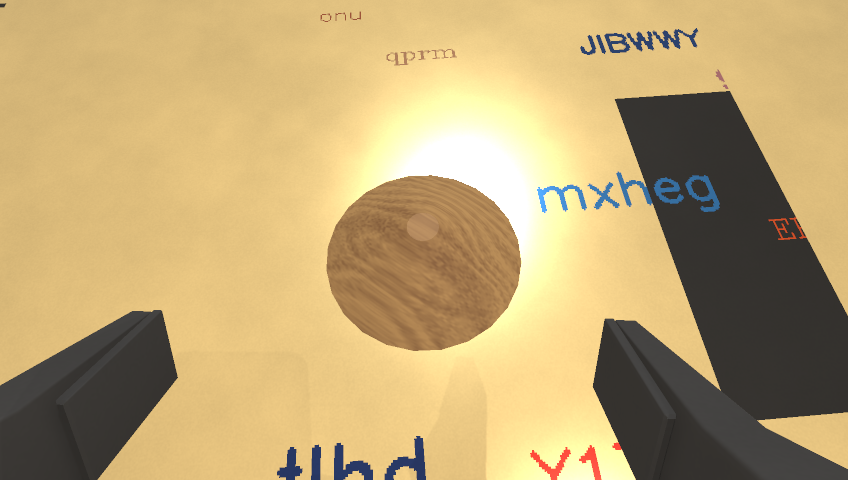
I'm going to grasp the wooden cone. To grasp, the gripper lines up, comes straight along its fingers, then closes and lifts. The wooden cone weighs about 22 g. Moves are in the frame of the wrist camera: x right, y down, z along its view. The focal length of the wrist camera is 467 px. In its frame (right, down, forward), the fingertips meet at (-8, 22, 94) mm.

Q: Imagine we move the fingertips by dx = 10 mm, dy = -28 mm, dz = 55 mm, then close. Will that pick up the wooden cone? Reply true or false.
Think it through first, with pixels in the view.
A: Open fingertips: (295, 219) and (565, 223)
Their height above the table: 33 mm
Way in: clear.
Between the pads: nothing. They close 7 mm short of it.
Answer: false

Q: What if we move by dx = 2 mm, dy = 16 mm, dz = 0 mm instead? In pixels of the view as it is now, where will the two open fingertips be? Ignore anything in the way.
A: (180, 422) and (606, 432)

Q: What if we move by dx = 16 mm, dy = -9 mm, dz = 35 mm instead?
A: (296, 282) and (609, 287)

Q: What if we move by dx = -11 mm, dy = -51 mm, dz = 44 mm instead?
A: (214, 138) and (505, 141)

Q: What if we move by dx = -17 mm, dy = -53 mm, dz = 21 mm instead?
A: (148, 112) and (497, 115)

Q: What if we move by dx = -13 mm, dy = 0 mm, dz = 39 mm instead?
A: (200, 313) and (500, 319)
